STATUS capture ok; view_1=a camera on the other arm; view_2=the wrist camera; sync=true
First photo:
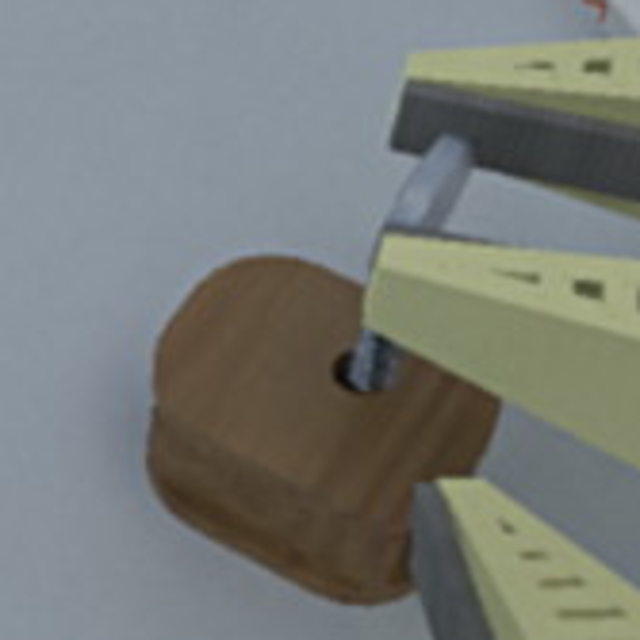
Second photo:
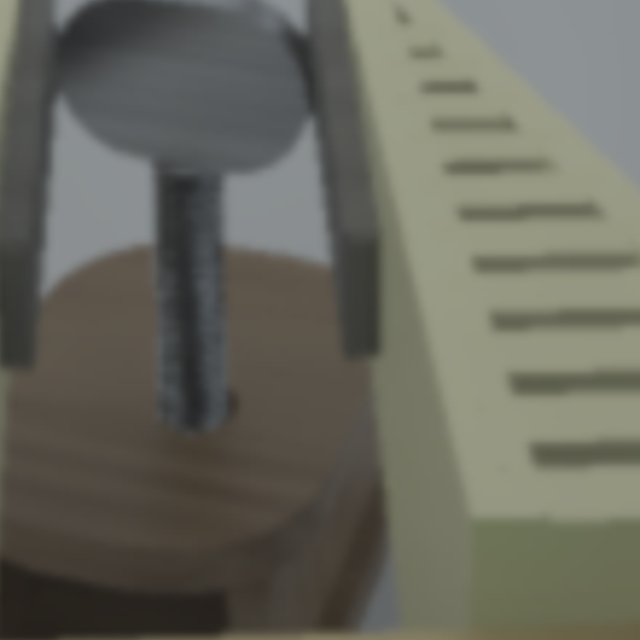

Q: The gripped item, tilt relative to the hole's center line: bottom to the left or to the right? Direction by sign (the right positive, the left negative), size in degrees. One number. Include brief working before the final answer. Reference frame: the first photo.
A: Bottom at [371, 375]
30 mm back along its center line: [430, 189]
If it were straight, that would be at [413, 189]
The difference has a component of 16.7 px to the right
At about 10.45 px/mm, that's 16.7 / 10.45 = 1.6 mm
Its rear end leans asin(1.6 / 30) = 3° that way, so its bottom points to the left
Final answer: -3

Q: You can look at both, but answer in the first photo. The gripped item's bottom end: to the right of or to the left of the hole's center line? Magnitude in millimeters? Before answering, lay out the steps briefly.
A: Bottom at [371, 375], hole at [358, 372]
Gap along the axis ≈ 0.3 mm
Pushed straight in, it lands at [370, 376]
Its miss has a component of 13.2 px to the right
Scale that way ≈ 9.22 px/mm
Offset = 13.2 / 9.22 = 1.4 mm
Final answer: Right, 1.4 mm

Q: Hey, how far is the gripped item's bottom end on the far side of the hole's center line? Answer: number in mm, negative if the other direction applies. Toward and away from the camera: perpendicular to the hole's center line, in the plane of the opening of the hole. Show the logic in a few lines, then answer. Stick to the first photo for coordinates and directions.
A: The first photo: bottom at [371, 375], hole at [358, 372]
The second photo: bottom at [193, 413], hole at [198, 404]
Let g be the gap along the axis, d the offset away from the first photo's camera, and s the offset to the right in the first photo
s ≈ 1.4 mm
In the first photo it looks -0.1 mm out along the axis: 0.61 g + 0.79 d = -0.1
In the second photo it looks -0.6 mm out along the axis: 0.82 g - 0.04 d - 0.57 s = -0.6
Solving: g = 0.2 mm, d = -0.3 mm
Final answer: -0.3
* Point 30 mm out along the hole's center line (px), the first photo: [398, 186]
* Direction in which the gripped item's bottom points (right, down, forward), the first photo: [-0.11, 0.65, 0.75]
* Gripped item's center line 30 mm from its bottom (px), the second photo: [184, 45]
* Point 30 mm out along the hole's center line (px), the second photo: [183, 28]
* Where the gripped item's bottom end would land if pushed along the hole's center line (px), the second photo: [193, 416]
